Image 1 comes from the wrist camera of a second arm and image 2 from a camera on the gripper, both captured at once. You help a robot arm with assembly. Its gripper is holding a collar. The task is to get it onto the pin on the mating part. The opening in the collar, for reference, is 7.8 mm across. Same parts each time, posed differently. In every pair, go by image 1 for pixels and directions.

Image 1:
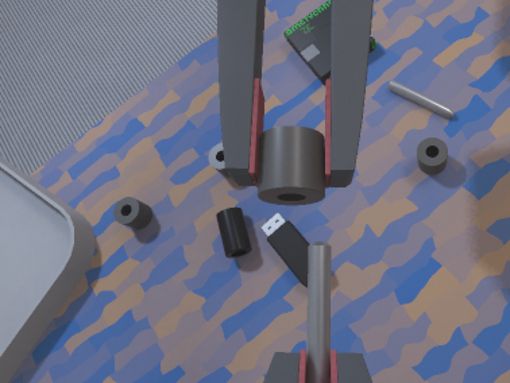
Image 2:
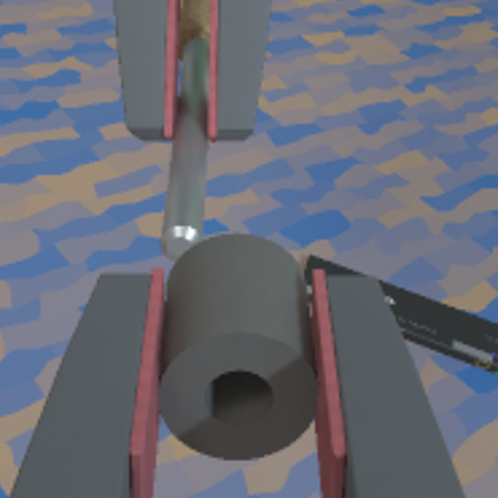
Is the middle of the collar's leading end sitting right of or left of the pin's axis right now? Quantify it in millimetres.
left, 8 mm

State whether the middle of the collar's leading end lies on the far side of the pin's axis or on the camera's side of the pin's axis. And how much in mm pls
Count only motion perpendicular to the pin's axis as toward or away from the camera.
camera's side, 2 mm

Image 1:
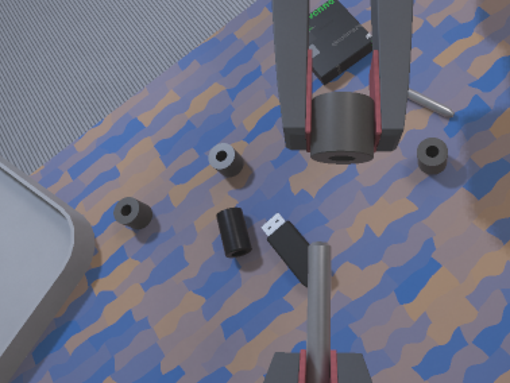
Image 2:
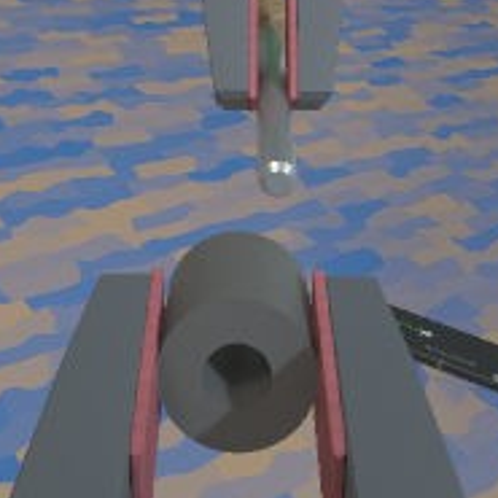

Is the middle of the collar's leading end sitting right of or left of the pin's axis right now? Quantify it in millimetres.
right, 6 mm

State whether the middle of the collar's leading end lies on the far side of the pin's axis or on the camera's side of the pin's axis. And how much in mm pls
far side, 3 mm
